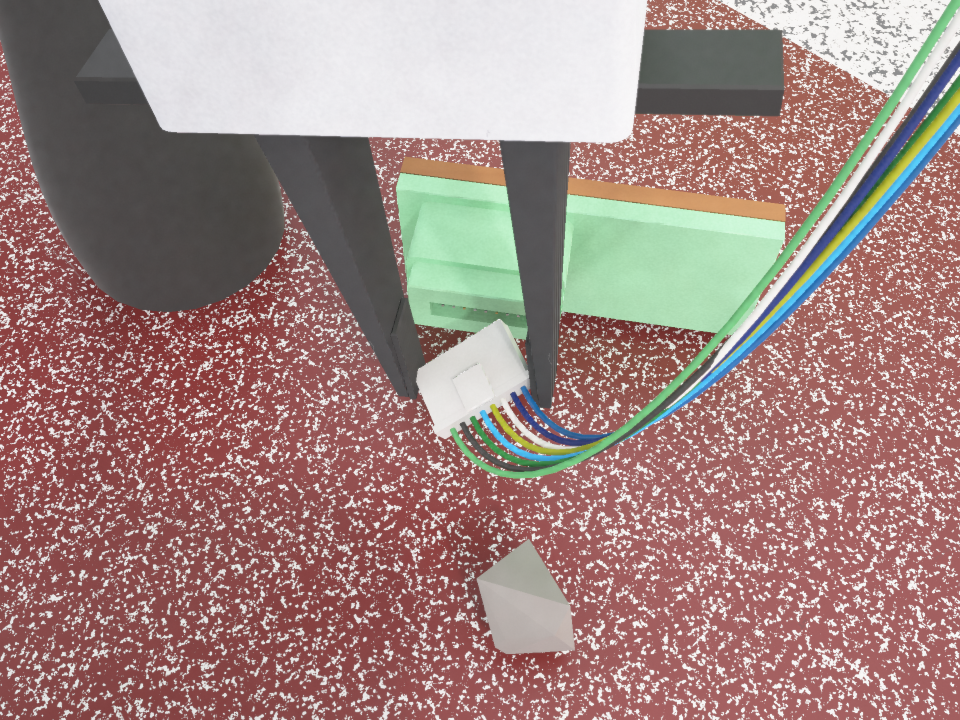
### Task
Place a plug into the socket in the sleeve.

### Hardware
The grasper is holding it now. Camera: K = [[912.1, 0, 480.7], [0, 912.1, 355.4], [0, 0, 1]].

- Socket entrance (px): [479, 315]
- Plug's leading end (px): [459, 348]
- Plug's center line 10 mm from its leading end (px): [474, 380]
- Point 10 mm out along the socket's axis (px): [473, 345]
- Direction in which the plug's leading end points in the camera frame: [-0.38, -0.80, 0.46]
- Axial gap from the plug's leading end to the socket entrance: 15.4 mm
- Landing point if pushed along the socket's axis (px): [470, 300]
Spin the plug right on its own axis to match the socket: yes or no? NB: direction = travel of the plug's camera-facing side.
Yes
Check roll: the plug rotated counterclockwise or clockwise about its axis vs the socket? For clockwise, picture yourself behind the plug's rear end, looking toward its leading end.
Counterclockwise
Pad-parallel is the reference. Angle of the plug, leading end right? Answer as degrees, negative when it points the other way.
-31
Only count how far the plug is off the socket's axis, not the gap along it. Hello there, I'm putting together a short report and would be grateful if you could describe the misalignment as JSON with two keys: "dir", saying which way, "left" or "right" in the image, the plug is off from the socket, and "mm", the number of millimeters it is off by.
{"dir": "left", "mm": 3.3}
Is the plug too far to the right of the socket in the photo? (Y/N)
N
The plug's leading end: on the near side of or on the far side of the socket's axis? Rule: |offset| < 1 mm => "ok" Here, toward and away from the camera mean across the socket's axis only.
Near side
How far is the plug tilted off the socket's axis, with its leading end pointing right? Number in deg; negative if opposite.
-32
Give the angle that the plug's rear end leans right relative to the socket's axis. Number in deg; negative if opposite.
32
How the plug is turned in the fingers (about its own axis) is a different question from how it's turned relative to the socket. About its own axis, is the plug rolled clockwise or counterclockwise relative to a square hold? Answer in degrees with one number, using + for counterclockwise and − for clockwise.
16
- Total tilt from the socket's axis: 32°
